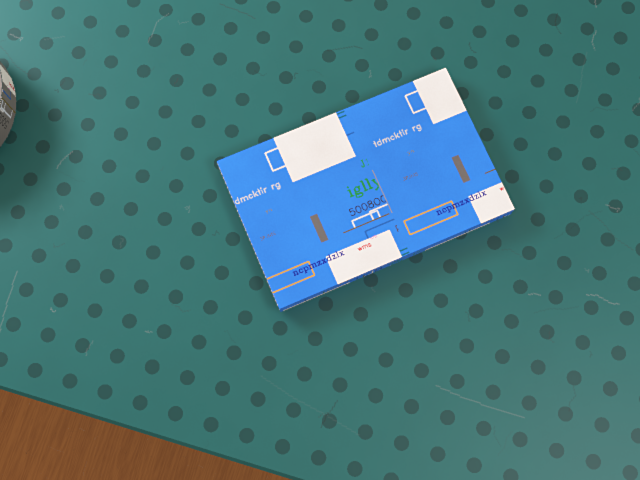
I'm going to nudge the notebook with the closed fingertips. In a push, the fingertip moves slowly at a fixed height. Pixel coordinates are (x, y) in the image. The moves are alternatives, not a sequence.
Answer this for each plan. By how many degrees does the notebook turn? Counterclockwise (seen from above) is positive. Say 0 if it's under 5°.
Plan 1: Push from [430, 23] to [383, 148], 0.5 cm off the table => -20
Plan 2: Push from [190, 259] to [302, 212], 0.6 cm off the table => 0
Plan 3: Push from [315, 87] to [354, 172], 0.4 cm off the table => 0
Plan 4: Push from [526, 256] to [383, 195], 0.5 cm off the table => 14
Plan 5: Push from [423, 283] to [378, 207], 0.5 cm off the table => 0
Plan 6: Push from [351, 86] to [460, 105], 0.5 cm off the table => -18
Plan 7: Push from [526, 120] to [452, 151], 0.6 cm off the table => 0
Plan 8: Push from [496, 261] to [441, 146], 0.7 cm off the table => 32
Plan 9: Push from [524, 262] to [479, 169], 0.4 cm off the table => 20
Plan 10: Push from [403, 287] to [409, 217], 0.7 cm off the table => 15
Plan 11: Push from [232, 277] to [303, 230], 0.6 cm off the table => 0
